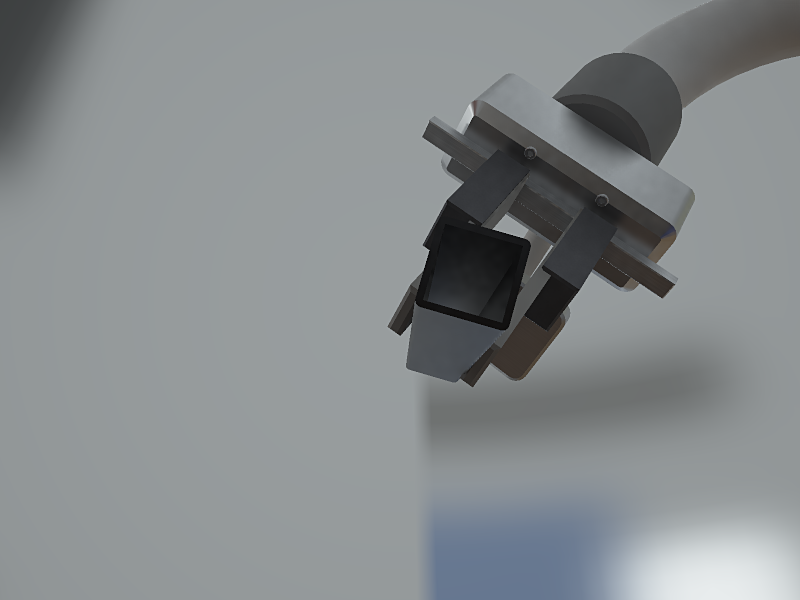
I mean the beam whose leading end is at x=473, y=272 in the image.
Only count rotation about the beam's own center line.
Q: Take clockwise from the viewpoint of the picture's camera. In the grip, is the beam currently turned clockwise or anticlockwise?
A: anticlockwise

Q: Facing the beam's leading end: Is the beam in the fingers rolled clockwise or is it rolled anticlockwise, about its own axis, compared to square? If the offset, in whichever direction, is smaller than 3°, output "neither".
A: anticlockwise

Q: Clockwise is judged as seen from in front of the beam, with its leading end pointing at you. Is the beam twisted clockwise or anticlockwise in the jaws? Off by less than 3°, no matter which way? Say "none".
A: anticlockwise
